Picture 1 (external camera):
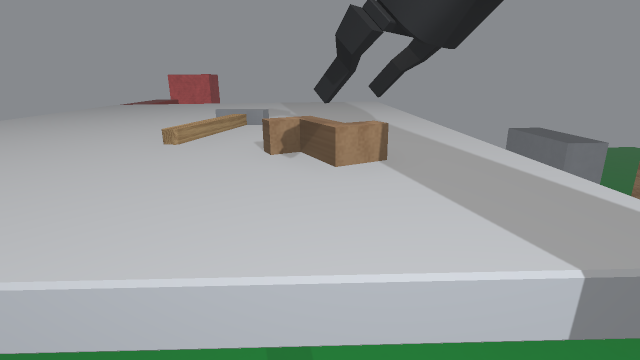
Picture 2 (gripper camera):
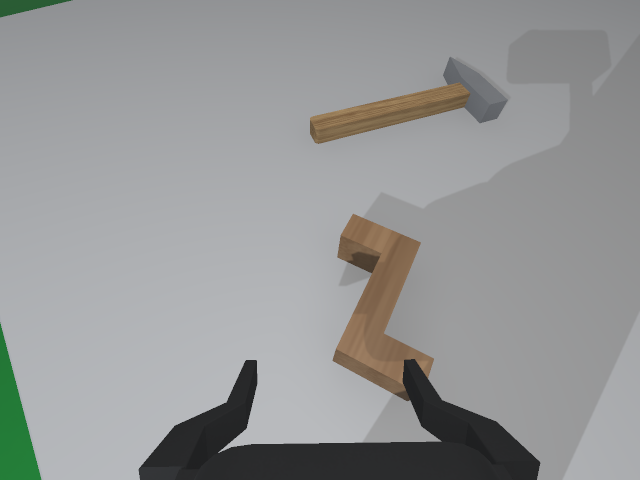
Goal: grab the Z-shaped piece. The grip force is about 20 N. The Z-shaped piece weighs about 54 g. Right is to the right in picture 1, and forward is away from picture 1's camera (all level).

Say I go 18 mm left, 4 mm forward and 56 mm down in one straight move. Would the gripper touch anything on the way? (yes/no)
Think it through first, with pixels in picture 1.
Path of the gripper's tip: (350, 93) to (324, 170)
Height above the table: 56 mm to 0 mm
After 22 mm, a finger hits the Z-shaped piece at (370, 124).
Answer: yes
